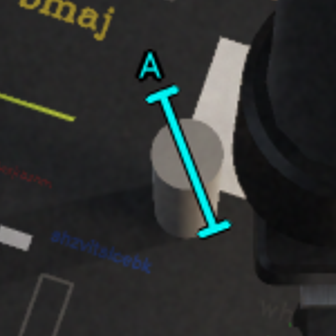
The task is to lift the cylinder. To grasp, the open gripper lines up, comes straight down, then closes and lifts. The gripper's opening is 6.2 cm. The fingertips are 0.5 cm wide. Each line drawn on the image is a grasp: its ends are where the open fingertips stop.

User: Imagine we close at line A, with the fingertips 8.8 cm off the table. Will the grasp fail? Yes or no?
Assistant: No
